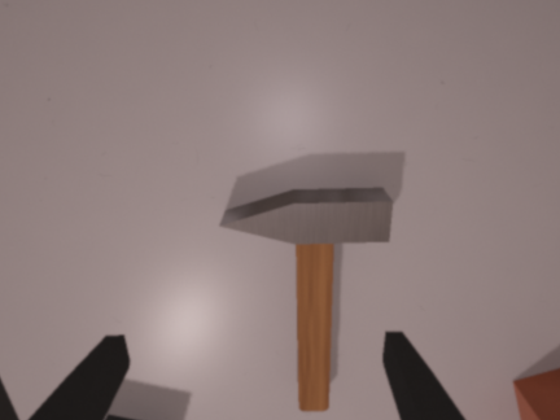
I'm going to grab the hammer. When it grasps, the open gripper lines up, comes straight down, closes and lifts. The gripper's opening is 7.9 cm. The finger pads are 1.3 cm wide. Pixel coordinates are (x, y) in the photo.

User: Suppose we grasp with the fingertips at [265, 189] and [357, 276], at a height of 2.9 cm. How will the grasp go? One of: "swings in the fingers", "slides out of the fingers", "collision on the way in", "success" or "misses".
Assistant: misses
